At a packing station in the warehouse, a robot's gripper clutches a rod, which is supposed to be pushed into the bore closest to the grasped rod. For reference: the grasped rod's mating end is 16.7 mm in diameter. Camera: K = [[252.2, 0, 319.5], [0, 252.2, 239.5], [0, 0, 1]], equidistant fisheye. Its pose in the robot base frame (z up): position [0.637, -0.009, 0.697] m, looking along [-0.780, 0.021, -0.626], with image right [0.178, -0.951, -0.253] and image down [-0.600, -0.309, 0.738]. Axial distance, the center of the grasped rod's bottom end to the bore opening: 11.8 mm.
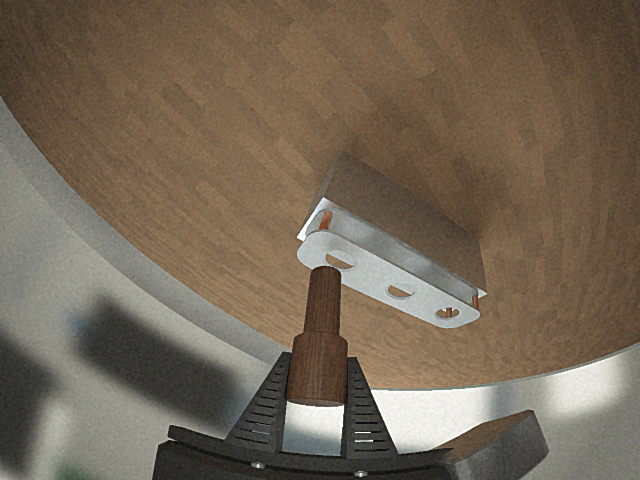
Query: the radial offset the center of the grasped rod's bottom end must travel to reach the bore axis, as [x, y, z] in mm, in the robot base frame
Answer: [-0.3, -5.3, 0.0]

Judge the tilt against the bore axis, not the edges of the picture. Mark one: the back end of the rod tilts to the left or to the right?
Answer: right

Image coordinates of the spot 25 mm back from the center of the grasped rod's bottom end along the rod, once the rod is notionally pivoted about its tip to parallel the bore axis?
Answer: (313, 317)

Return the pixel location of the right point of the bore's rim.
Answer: (354, 265)

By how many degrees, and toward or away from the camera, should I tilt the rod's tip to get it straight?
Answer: 6 degrees, toward the camera.

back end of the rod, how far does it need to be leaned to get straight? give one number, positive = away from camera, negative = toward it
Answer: +6°

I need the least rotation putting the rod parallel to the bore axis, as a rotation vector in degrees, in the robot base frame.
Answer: [-9, -6, 0]

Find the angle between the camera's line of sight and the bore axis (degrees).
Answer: 55 deg

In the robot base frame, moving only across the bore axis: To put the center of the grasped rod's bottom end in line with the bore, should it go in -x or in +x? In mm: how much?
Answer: -x, 0.3 mm

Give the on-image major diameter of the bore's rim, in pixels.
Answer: 30 px

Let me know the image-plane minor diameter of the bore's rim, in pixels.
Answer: 18 px

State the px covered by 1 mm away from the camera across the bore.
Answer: 1.0

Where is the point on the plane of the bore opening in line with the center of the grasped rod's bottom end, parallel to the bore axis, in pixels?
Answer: (330, 258)

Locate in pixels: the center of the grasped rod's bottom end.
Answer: (325, 275)

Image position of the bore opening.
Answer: (339, 261)

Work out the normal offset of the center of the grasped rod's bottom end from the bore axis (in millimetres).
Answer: 5.4 mm
